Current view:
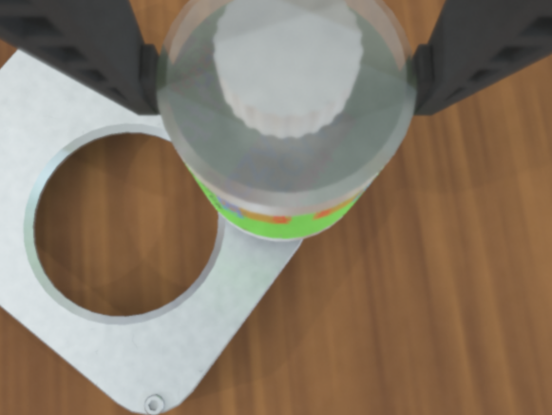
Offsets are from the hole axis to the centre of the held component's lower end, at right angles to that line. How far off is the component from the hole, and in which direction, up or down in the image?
14.6 mm up
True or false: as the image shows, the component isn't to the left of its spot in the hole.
True
